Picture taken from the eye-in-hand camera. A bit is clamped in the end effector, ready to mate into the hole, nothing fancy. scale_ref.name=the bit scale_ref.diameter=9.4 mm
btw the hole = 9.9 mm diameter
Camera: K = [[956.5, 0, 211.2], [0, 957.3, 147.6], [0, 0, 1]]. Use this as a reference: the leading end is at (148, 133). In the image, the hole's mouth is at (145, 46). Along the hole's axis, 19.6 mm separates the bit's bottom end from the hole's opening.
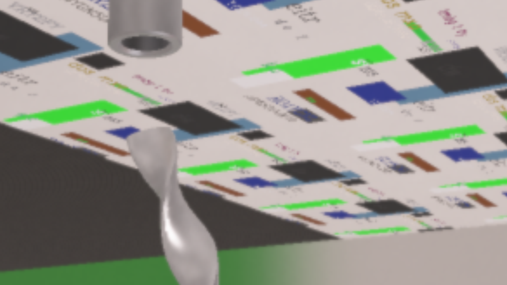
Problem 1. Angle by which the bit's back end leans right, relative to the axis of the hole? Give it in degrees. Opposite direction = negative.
+18.0
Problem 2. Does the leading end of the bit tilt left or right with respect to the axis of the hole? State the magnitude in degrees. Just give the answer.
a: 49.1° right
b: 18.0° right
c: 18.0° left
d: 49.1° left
c
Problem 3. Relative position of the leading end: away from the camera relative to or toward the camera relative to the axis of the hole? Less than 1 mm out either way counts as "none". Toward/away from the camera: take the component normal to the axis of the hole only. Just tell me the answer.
Toward
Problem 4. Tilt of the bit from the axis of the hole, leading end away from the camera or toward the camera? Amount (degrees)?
11.7° away
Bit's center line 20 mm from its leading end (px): (180, 224)
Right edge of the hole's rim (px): (169, 46)
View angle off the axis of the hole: 69.3°
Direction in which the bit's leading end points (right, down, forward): [-0.33, -0.85, 0.40]
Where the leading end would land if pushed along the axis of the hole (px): (149, 39)
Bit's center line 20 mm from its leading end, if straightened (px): (147, 234)
